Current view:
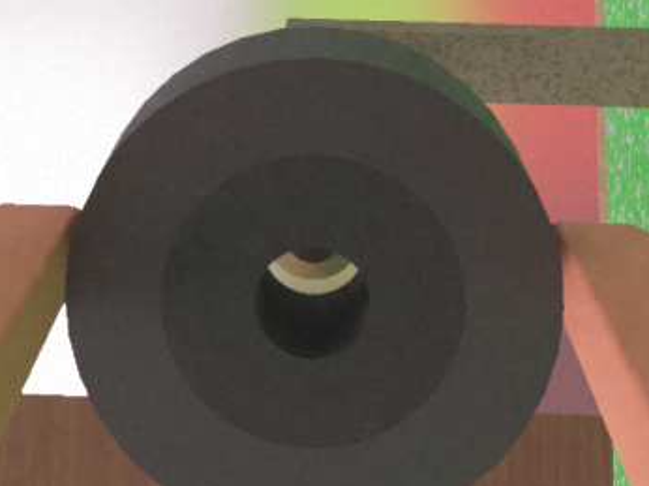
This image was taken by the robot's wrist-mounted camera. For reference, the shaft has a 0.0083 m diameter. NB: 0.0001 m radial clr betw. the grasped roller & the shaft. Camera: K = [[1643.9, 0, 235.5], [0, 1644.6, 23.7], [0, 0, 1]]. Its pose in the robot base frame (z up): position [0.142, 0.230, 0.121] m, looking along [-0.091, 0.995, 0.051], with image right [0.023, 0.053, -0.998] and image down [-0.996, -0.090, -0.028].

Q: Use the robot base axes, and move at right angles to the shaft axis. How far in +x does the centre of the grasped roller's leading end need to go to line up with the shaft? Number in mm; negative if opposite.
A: 0.0

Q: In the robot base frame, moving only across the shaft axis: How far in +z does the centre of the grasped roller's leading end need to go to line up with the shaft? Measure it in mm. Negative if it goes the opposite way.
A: 0.1

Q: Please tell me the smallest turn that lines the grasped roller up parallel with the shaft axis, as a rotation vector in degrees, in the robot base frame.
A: [0, 0, 4]

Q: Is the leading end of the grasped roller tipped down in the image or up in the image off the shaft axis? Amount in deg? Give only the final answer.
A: 4 degrees up

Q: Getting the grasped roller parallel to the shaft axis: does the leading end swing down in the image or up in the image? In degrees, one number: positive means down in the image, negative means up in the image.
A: 4

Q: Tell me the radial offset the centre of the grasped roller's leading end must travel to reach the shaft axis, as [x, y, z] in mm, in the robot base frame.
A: [0.0, 0.0, 0.1]

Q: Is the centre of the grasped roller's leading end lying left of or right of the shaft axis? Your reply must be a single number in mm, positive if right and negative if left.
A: 0.1

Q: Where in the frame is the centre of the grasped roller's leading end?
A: (313, 244)

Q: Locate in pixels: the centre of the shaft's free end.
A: (313, 237)

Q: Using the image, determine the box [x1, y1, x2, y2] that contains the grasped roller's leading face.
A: [95, 26, 536, 453]

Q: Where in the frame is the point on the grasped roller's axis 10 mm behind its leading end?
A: (312, 281)

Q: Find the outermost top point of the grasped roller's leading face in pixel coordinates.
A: (314, 25)

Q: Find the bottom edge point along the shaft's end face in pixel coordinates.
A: (313, 263)

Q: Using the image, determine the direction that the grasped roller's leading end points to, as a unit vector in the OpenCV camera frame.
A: [0.05, -0.16, 0.99]

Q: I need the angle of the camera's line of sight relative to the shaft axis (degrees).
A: 13

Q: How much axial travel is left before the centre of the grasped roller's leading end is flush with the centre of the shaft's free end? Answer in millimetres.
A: Unclear when looking along the axis: probably 0 to 12 mm. A look from the side would help.

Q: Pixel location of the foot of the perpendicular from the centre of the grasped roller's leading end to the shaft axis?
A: (313, 243)

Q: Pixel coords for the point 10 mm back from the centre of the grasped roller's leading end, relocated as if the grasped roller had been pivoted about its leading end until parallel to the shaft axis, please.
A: (313, 273)

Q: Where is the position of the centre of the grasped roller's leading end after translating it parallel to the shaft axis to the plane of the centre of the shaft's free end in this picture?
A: (313, 237)
